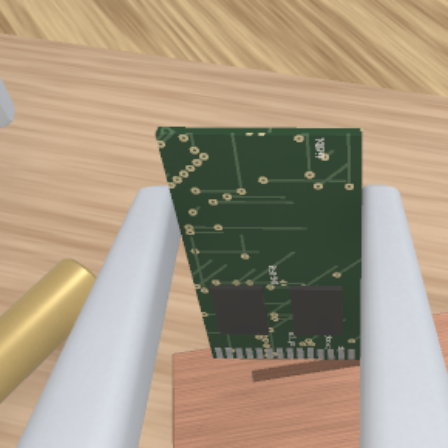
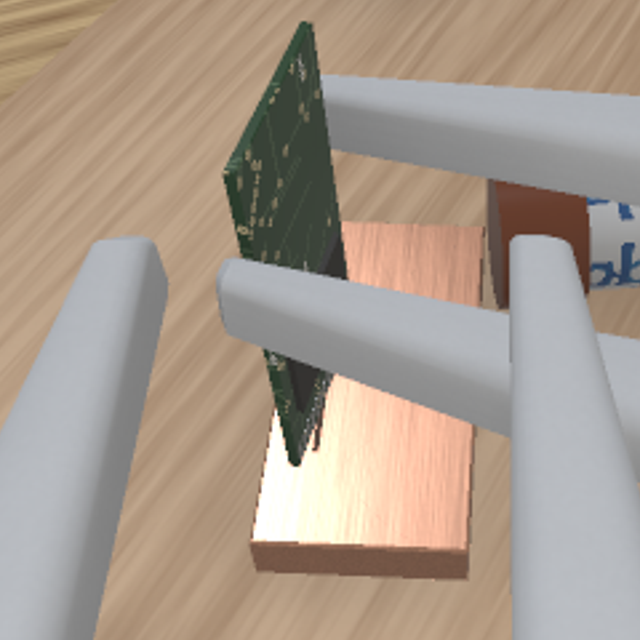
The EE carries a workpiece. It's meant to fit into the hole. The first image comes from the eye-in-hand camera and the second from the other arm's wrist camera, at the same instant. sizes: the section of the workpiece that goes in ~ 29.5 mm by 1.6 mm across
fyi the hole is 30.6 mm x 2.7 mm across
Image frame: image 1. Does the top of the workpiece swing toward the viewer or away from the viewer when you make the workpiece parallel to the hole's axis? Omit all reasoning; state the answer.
toward

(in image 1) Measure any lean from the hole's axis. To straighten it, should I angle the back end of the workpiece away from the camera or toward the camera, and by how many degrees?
Toward the camera, 2 degrees

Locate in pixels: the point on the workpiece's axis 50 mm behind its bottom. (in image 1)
(264,172)

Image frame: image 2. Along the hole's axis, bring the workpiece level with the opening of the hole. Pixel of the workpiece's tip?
(326,411)

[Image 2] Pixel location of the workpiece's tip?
(323,390)

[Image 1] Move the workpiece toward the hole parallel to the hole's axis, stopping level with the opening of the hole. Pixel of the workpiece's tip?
(290,370)

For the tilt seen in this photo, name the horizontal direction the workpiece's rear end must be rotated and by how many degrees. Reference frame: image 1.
Left, 2°

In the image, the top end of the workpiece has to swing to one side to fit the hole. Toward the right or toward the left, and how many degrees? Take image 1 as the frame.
Toward the left, 2°

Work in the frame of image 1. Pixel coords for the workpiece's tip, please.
(287,356)

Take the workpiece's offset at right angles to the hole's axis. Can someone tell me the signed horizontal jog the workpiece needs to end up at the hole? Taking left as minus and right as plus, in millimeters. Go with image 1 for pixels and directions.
+7.4 mm

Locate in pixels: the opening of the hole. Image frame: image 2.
(332,373)

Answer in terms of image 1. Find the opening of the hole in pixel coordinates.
(326,365)

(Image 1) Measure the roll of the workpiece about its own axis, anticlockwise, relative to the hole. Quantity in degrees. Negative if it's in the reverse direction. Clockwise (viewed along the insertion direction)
-10

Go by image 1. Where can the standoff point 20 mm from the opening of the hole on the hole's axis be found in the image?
(320,309)

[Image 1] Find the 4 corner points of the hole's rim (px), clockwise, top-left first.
(251,370), (397,348), (400,359), (252,382)

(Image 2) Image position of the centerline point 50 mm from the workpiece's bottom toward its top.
(279,144)

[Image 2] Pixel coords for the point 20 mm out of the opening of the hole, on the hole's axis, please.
(321,293)

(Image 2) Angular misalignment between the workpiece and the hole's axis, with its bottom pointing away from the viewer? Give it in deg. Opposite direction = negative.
-2

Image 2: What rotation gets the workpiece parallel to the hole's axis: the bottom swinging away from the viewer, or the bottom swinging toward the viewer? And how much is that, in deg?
away, 2°
